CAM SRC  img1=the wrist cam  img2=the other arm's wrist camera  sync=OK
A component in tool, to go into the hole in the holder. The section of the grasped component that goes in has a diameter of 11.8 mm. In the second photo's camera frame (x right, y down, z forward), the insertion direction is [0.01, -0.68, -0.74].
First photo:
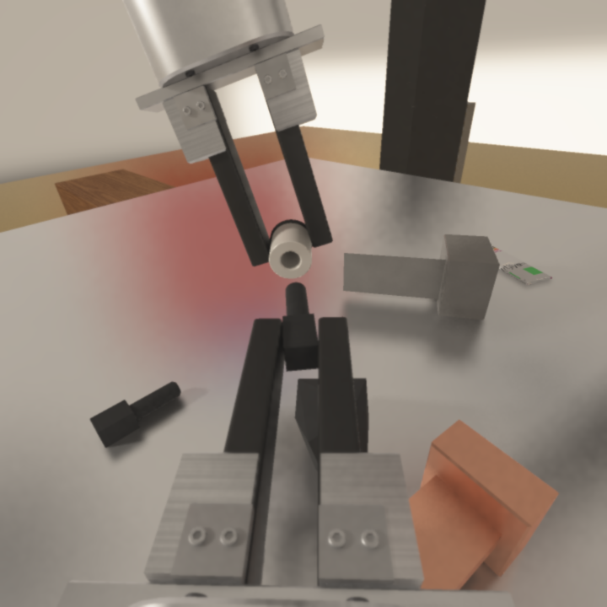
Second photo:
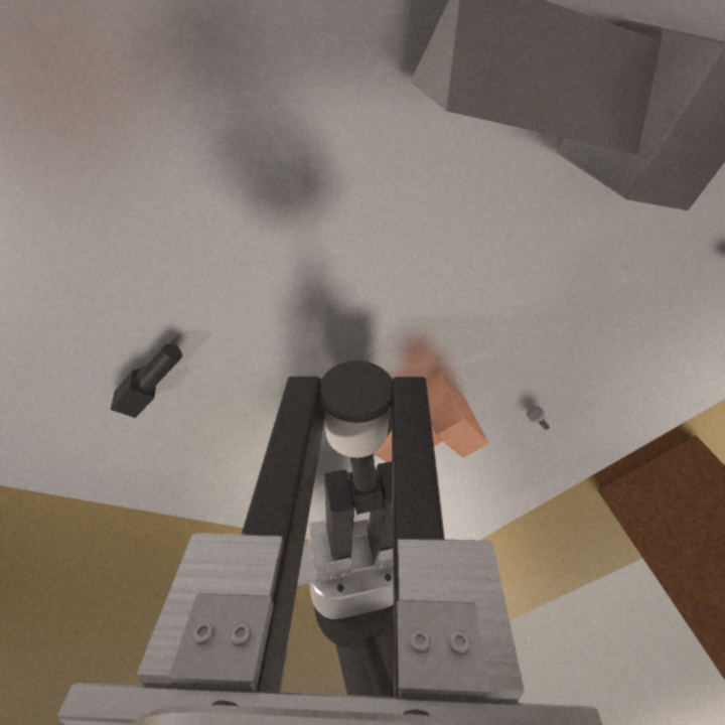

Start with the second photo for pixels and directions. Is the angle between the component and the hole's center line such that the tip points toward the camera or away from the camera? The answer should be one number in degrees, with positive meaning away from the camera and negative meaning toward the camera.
-1

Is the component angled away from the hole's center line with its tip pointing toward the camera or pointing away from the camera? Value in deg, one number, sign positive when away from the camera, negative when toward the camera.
-1

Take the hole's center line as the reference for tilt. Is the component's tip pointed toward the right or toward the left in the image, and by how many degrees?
Toward the left, 4°

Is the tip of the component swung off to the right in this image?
No.

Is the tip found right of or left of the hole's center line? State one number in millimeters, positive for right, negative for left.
2

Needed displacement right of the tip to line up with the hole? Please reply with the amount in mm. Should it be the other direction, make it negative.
-2

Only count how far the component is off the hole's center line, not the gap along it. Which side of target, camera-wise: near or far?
Far.

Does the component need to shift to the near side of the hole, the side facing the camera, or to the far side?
near
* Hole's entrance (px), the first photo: (290, 260)
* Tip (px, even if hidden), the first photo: (295, 289)
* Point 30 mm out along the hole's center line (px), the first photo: (288, 288)
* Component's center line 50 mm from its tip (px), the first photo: (301, 350)
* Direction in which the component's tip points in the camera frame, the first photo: [-0.07, -0.59, 0.81]
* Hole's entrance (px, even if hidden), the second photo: (356, 430)
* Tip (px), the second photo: (361, 450)
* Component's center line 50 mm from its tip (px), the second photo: (366, 495)
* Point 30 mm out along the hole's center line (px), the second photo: (356, 465)
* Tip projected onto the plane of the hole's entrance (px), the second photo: (361, 420)
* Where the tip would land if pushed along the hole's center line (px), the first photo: (296, 267)

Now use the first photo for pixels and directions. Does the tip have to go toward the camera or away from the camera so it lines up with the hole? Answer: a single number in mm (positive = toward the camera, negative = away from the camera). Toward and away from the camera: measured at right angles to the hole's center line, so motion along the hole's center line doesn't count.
4

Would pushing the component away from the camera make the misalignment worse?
Yes

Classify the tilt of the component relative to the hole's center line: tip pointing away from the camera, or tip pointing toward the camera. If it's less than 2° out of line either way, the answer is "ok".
ok

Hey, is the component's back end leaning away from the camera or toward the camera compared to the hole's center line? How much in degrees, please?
0°
